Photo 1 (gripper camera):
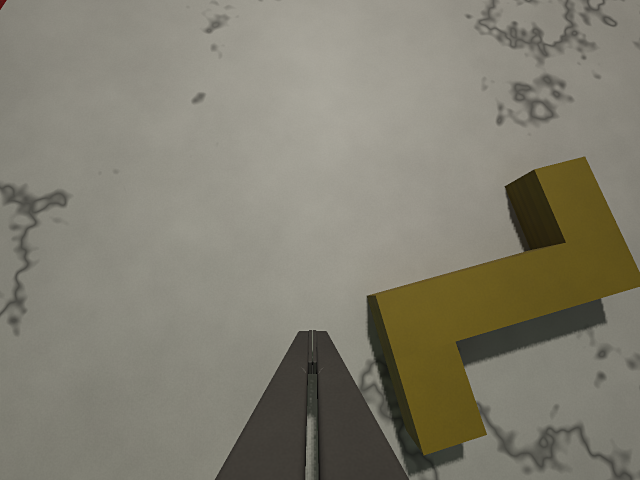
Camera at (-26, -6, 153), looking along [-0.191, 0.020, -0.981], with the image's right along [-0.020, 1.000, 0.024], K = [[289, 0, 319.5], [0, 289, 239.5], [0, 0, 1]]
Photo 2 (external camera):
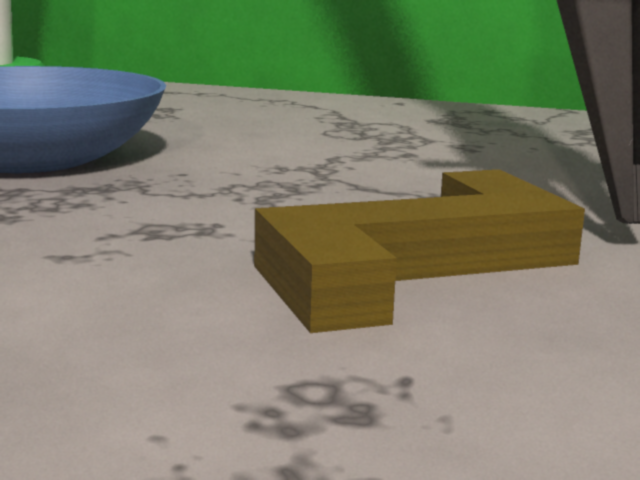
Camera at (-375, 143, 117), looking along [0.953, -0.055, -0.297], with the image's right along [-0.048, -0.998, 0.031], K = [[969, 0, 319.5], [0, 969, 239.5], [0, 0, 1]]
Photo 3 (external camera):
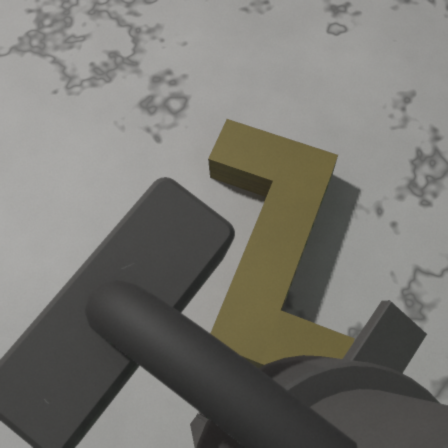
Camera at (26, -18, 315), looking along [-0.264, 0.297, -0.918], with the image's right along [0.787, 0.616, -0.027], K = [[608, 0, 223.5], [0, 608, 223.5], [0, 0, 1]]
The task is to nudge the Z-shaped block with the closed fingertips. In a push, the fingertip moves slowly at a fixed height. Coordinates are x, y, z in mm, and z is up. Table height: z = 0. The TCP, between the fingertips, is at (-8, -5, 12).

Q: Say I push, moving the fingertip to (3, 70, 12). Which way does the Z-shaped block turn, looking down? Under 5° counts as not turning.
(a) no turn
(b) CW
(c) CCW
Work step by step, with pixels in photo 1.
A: The push goes from (312, 335) to (473, 362).
In photo 1, it goes mostly right.
The center of mass is at (497, 290).
The push's line passes below the center of mass.
Pushing right, below the center of mass, turns it counterclockwise.
Answer: c
